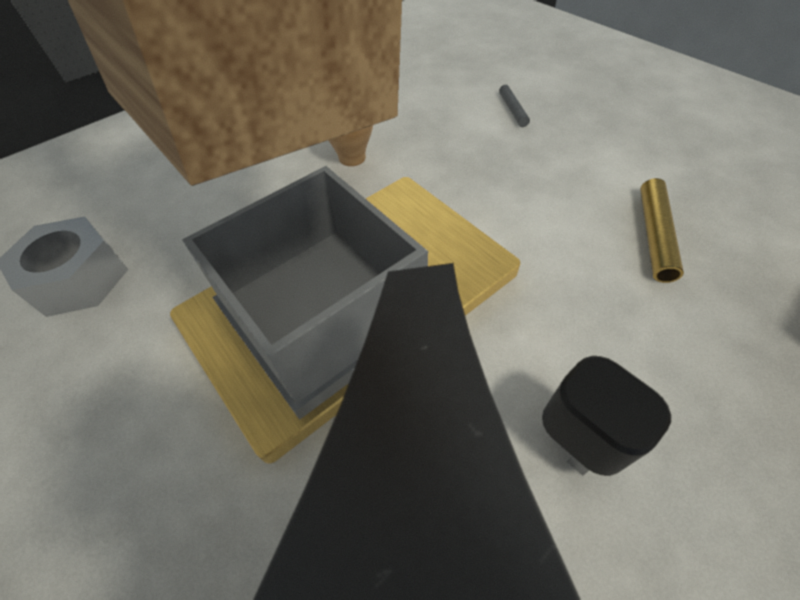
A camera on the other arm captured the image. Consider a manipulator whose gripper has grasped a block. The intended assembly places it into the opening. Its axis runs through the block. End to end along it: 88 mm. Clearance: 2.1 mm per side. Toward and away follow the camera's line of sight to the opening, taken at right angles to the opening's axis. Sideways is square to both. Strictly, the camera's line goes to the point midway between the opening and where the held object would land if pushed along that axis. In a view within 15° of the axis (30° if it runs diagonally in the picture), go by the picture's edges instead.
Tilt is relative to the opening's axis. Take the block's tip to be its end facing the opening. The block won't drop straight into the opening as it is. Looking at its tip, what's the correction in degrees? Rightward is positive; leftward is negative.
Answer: +6°
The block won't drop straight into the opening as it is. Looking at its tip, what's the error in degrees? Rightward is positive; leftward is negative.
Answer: -6°
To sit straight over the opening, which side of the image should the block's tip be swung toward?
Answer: Right
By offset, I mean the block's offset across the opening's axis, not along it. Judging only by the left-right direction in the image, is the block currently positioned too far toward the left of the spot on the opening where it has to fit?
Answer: Yes
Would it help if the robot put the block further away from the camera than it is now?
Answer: No
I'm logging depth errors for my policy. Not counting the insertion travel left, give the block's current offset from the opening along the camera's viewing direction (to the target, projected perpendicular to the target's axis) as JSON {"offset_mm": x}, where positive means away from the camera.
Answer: {"offset_mm": 1.2}
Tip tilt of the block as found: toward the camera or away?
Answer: As found, the tip is tilted 5° toward the camera.
